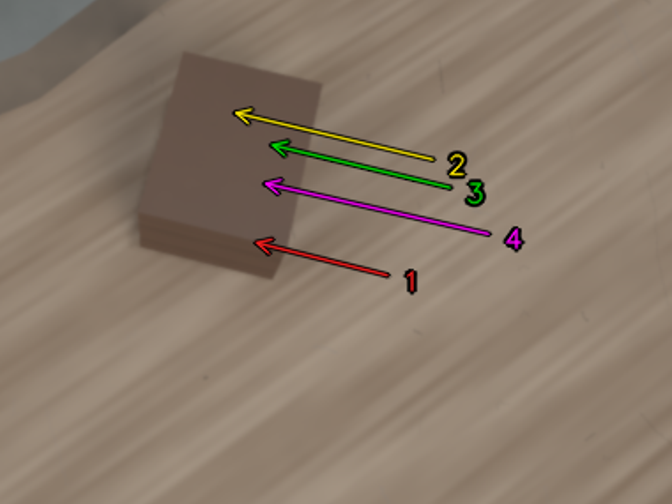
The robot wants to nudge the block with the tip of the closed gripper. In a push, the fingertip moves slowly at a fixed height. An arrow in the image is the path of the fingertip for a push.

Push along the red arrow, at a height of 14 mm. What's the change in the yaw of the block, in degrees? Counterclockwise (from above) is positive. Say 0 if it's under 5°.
-21

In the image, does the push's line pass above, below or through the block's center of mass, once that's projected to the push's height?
Below it

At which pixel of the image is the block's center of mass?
(228, 167)

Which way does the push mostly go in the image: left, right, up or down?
left

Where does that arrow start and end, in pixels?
From (387, 275) to (256, 242)
